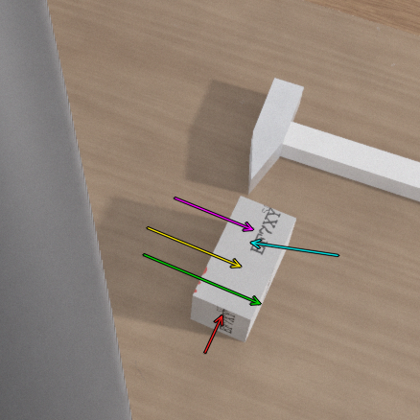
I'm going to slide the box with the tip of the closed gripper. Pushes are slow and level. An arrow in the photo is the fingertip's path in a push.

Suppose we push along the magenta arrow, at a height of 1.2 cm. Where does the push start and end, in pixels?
From (175, 198) to (252, 229)

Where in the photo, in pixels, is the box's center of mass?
(242, 269)

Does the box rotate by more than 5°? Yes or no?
Yes
